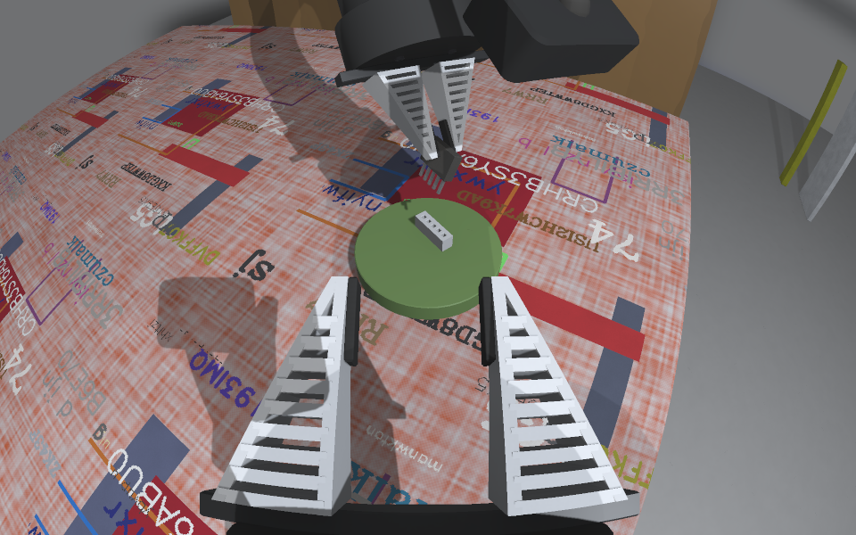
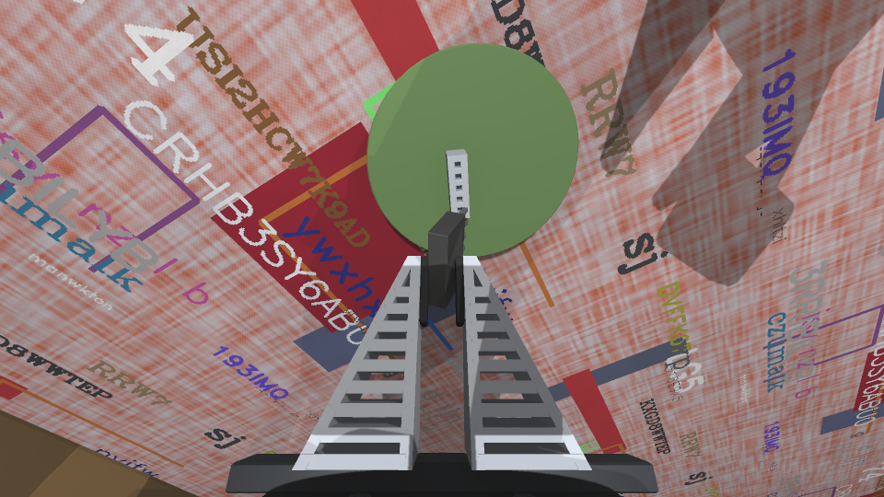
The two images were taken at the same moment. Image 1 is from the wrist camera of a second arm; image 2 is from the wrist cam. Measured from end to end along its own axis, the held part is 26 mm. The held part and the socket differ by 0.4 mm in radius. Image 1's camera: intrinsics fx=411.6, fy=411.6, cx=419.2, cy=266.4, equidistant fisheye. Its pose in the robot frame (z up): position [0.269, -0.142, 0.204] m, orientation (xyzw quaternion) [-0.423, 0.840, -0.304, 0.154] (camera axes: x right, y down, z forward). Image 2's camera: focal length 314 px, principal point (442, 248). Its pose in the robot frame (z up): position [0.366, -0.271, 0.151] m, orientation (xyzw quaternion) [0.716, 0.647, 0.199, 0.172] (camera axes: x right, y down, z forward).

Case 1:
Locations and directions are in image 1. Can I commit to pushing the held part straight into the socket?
No. Tilt the held part's tail end 20° left and 14° to the near side, pivoting on its leading end. Roll it 6° counterclockwise, as seen from its tail end. Shift the held part 3.5 mm right and 7.2 mm to the near side. Then push it straight in.
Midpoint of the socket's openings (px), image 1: (433, 225)
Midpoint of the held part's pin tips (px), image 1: (428, 184)
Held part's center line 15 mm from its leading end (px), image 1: (438, 162)
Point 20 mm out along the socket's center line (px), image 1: (434, 201)
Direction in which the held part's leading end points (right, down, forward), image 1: [-0.36, 0.75, 0.56]
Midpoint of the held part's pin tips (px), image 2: (463, 235)
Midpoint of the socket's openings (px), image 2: (459, 188)
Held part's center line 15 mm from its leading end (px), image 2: (450, 254)
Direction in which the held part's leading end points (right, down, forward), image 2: [0.36, -0.47, 0.81]
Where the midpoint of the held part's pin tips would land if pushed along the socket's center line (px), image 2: (456, 205)
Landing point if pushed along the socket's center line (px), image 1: (428, 217)
